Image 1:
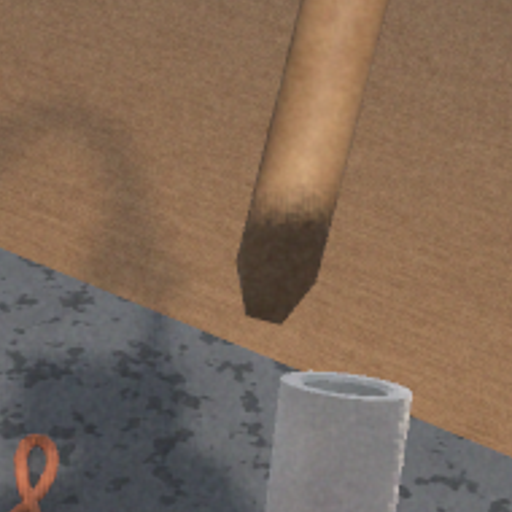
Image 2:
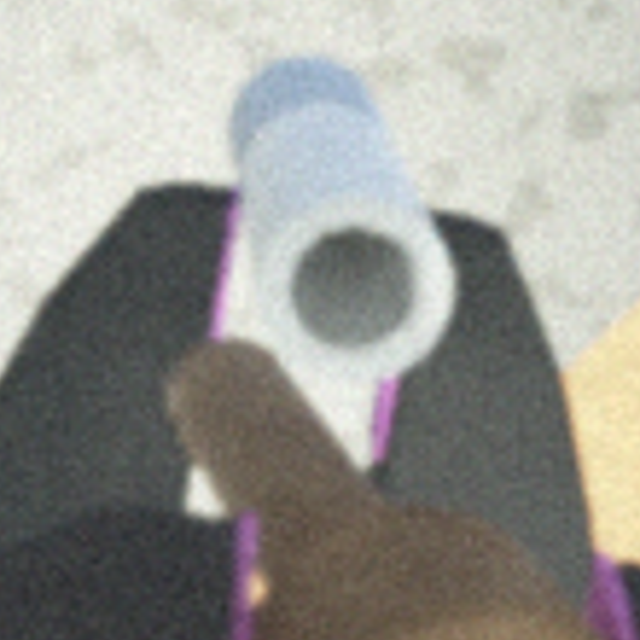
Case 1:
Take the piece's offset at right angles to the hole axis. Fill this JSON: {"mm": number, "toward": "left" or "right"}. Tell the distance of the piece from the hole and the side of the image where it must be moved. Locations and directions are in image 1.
{"mm": 8.5, "toward": "right"}
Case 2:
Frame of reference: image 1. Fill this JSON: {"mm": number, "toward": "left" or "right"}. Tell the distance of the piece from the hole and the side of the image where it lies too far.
{"mm": 8.5, "toward": "left"}
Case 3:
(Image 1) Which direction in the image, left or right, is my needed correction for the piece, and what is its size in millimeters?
Right, 8.5 mm
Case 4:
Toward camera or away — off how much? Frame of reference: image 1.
5.0 mm toward the camera.
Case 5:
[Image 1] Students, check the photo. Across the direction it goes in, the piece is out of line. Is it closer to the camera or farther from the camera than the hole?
Closer
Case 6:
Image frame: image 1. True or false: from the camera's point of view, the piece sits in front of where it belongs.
True
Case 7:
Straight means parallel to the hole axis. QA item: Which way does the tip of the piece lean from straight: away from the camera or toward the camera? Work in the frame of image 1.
The tip leans 5° toward the camera.
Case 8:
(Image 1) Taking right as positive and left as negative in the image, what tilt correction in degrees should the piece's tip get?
8°
